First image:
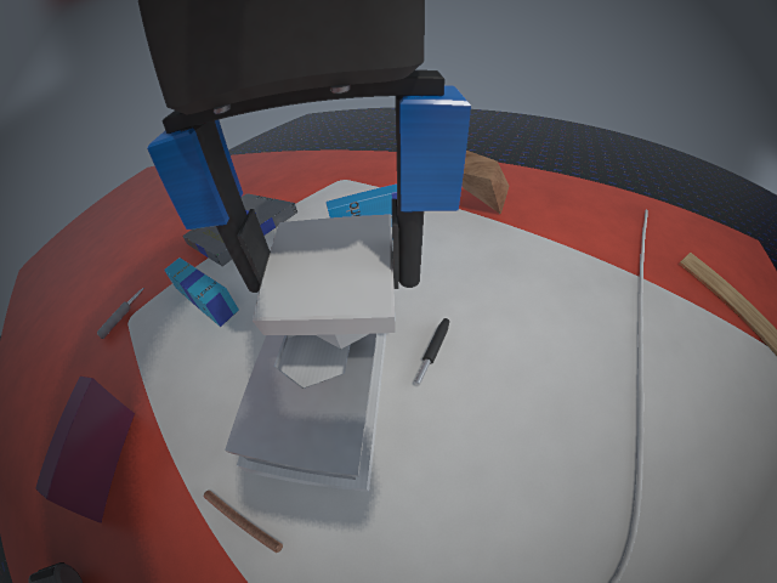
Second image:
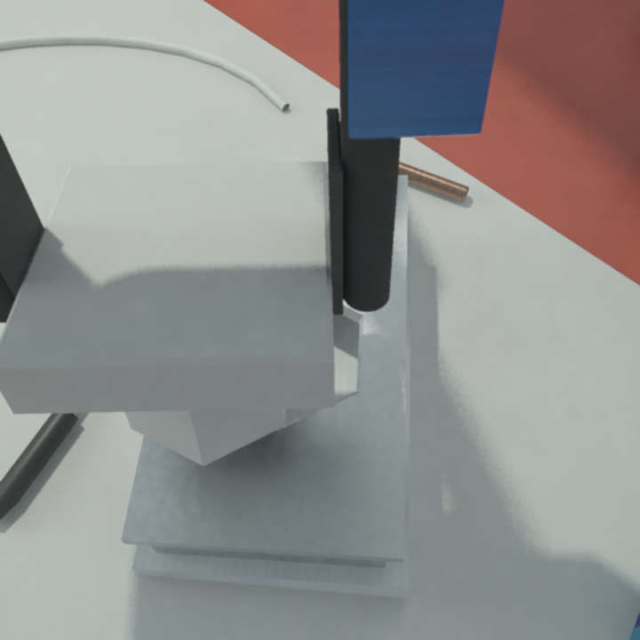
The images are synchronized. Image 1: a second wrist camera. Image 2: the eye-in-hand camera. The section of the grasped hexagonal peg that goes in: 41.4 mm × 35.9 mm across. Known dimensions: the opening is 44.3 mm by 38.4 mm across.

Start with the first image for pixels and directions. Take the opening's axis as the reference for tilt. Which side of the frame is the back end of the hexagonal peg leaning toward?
Left

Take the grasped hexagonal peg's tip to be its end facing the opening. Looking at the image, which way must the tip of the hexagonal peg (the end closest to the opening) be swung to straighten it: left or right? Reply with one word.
left

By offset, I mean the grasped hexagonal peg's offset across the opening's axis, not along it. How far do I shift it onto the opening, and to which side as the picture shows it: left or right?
22 mm to the left

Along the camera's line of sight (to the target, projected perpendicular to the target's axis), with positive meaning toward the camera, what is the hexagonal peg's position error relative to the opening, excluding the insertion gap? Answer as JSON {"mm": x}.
{"mm": -11}

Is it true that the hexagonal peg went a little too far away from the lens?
Yes

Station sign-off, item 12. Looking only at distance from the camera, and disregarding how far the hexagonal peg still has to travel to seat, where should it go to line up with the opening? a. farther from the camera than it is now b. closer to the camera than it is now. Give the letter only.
b

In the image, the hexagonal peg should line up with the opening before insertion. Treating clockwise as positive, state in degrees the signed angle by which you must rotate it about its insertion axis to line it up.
+5°

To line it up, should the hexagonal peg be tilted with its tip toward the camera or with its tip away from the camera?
Tilt it 10° with its tip toward the camera.

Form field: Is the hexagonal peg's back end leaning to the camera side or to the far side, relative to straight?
The back end leans 10° to the camera side.
